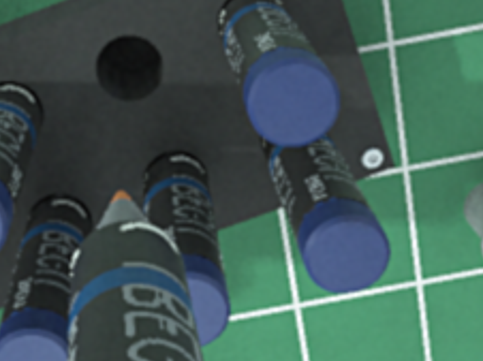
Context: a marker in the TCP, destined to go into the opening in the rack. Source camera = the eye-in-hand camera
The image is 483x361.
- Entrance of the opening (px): (129, 68)
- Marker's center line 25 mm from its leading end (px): (126, 252)
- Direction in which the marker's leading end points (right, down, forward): [-0.09, -0.34, 0.94]
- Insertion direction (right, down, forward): [-0.04, -0.33, 0.94]
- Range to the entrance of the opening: 26.0 cm
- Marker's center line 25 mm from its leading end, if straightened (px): (118, 252)
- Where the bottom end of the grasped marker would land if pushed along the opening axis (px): (126, 80)

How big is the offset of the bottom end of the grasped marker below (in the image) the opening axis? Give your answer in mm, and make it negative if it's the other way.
3.4

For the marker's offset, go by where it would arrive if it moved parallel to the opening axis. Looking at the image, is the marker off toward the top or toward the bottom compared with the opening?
It's off toward the bottom of the image.

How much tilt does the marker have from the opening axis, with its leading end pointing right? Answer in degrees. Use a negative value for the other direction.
-3
